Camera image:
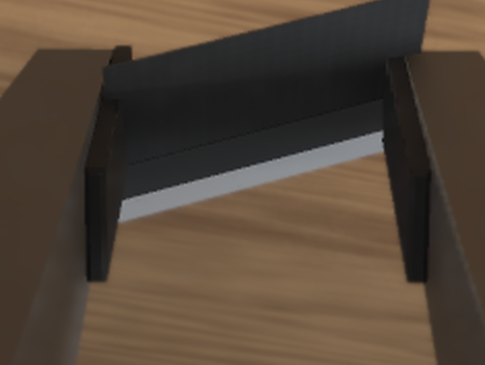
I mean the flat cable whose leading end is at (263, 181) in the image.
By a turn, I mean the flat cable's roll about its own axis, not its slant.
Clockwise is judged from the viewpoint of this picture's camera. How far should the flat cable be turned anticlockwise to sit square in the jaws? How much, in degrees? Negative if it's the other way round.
-17
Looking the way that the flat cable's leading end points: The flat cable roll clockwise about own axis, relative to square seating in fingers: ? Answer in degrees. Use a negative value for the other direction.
-17
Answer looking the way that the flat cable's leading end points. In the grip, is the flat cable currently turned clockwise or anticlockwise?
anticlockwise
